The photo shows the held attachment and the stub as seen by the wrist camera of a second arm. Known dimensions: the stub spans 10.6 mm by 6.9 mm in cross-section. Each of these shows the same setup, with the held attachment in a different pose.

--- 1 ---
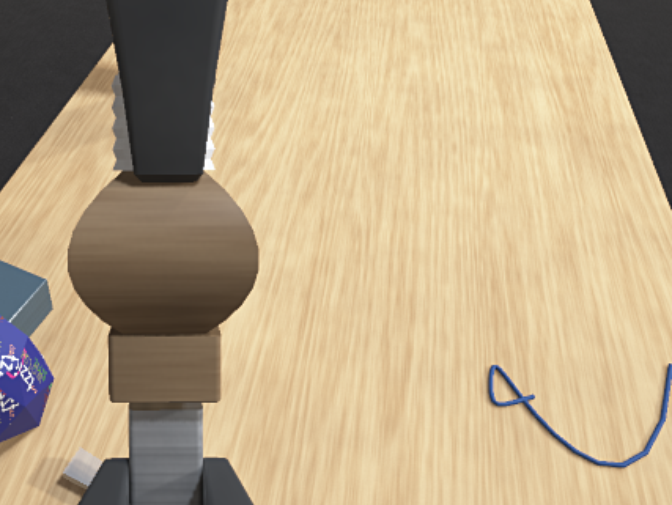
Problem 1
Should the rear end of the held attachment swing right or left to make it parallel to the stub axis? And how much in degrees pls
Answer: 0 degrees

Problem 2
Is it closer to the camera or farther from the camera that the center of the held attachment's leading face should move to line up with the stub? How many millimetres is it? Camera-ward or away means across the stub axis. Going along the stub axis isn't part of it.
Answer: 0.0 mm

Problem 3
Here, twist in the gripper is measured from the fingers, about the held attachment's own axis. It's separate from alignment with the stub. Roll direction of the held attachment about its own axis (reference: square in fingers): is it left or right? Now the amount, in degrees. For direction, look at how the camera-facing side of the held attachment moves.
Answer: 0 degrees
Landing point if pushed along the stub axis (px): (165, 400)

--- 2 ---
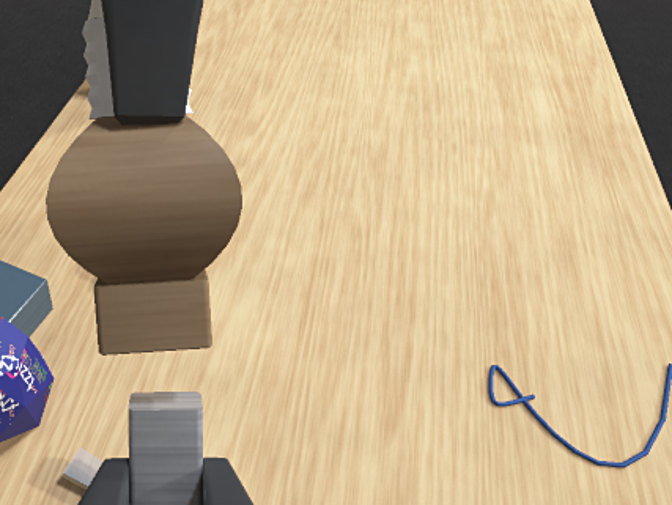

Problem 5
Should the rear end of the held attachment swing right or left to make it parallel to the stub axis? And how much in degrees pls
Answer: Right, 3 degrees

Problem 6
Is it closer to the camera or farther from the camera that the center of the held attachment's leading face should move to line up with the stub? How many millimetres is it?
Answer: Farther, 1.1 mm

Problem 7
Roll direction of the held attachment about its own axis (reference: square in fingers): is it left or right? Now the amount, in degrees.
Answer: Left, 4 degrees
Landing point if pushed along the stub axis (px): (156, 403)

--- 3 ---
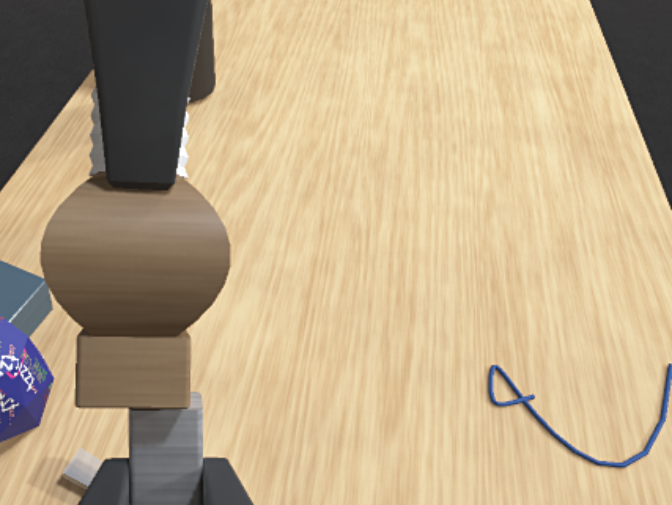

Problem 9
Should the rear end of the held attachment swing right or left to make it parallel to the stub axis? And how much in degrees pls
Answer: Left, 2 degrees

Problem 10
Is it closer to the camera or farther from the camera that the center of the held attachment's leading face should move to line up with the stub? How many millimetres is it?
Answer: Farther, 2.4 mm

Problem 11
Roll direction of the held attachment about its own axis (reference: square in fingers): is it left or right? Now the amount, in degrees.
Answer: Right, 3 degrees
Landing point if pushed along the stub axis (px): (132, 408)

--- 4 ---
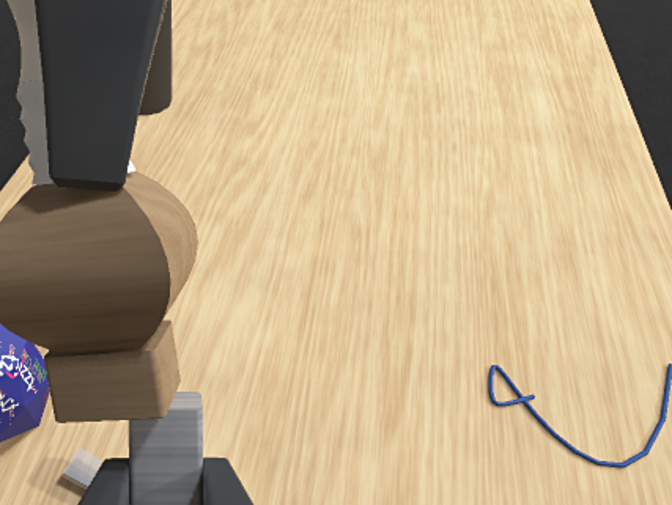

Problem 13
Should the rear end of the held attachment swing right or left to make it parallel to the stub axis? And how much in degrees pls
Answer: Right, 8 degrees

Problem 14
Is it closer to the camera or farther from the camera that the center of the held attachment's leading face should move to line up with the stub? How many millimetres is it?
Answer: Farther, 3.7 mm

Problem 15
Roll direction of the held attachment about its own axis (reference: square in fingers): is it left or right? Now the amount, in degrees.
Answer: Left, 16 degrees
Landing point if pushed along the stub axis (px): (120, 411)

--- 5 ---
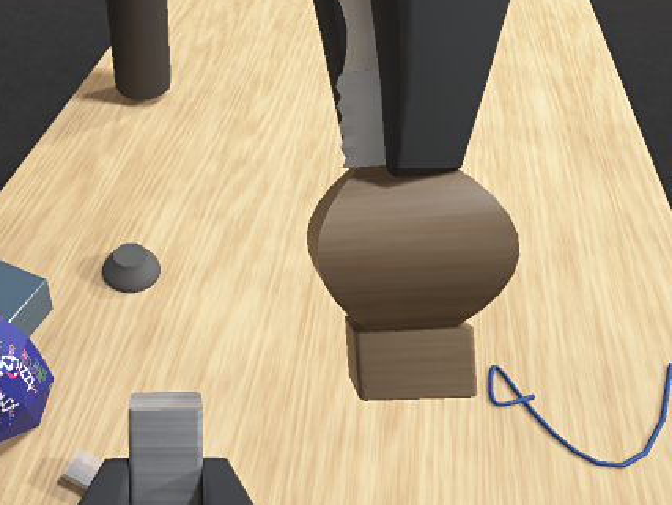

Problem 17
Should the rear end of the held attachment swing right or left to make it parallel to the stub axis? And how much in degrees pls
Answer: Right, 5 degrees

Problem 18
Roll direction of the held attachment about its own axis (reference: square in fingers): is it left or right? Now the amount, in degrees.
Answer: Left, 15 degrees
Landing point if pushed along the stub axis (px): (408, 402)
